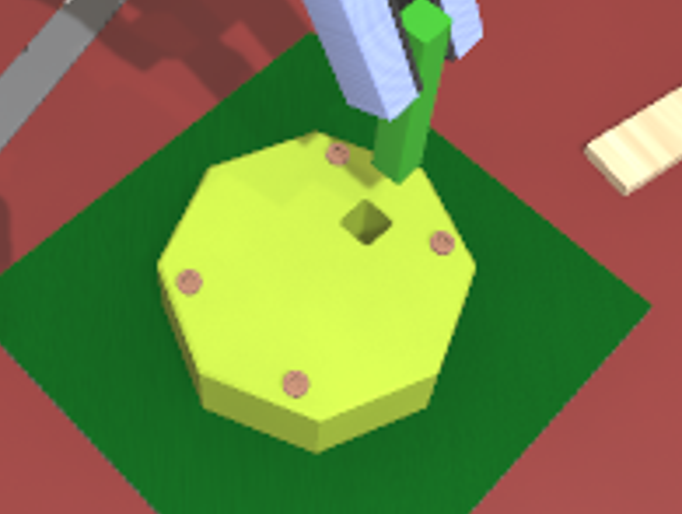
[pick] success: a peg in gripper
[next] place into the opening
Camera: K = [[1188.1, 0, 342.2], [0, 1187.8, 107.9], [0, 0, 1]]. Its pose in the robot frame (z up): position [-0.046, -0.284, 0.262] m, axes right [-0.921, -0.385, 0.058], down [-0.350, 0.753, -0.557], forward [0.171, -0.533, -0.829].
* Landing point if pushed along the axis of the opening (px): (388, 204)
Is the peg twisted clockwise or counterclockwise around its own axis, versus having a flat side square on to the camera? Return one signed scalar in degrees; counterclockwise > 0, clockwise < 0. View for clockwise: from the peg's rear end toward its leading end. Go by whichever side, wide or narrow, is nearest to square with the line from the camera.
-32
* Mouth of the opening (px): (366, 221)
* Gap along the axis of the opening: 19.8 mm
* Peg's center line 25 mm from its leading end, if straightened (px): (406, 104)
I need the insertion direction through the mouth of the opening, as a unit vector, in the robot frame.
[0.00, 0.00, -1.00]
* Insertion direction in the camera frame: [-0.06, 0.56, 0.83]
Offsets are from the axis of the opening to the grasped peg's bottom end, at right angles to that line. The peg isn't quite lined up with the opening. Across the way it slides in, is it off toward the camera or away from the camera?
away
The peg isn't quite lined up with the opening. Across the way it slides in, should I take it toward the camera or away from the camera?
toward
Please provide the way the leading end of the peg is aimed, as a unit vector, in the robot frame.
[0.00, 0.01, -1.00]
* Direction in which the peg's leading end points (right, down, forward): [-0.06, 0.56, 0.82]
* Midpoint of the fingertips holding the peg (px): (416, 68)
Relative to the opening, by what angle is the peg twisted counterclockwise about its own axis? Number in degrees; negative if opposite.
1
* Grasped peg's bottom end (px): (396, 163)
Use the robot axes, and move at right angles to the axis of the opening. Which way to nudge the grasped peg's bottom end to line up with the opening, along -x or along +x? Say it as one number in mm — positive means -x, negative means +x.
-3.3
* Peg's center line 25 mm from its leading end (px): (407, 103)
